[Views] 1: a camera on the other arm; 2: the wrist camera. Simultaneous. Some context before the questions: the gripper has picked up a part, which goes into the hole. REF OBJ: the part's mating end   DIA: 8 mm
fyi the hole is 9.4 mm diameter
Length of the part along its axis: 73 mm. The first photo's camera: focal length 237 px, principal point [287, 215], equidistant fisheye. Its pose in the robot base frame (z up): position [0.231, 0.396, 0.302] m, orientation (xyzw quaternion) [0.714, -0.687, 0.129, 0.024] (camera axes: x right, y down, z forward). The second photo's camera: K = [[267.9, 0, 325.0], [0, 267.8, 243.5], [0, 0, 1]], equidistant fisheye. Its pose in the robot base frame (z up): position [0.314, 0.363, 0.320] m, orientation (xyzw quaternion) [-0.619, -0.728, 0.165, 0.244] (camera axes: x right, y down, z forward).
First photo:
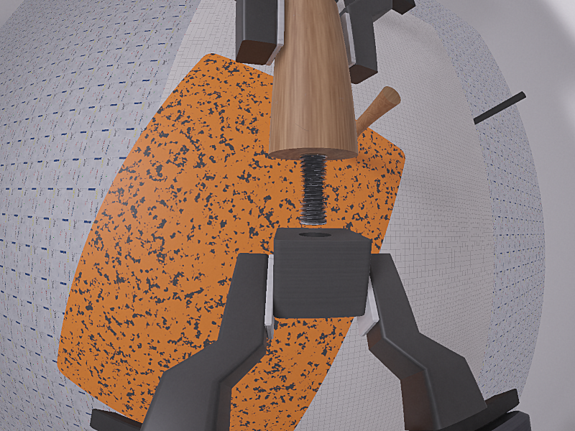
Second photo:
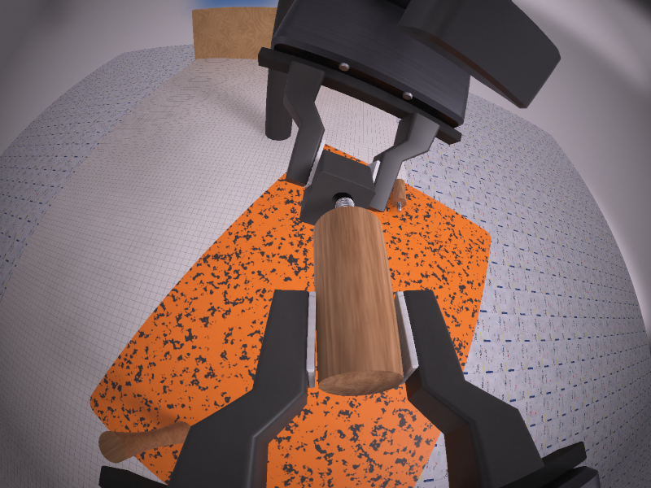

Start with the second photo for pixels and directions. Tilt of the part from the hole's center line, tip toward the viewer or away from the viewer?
away
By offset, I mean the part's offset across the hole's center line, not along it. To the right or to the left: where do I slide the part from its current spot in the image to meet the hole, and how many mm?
To the left, 1.0 mm
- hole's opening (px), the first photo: [314, 234]
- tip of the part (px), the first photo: [313, 223]
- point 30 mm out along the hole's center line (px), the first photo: [316, 131]
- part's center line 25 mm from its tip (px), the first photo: [313, 135]
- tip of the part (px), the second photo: [344, 204]
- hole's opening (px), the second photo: [342, 201]
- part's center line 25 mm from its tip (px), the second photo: [349, 245]
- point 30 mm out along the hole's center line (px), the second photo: [343, 252]
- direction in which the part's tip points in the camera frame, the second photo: [0.00, -0.67, 0.74]
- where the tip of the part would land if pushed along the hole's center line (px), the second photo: [344, 200]
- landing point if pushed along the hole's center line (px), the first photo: [313, 235]
